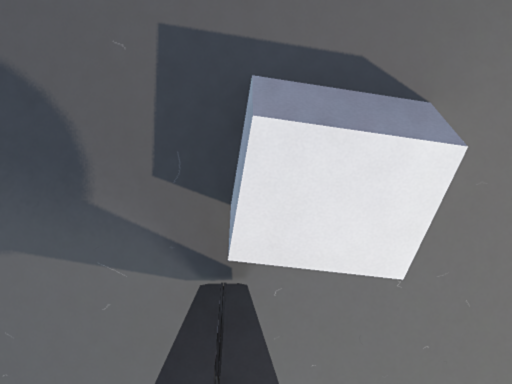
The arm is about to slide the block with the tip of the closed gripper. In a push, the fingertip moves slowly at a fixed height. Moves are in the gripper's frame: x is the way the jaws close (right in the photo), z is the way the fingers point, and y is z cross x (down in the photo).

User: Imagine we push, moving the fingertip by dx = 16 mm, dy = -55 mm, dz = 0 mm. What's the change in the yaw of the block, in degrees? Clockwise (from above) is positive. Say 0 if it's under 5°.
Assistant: 20
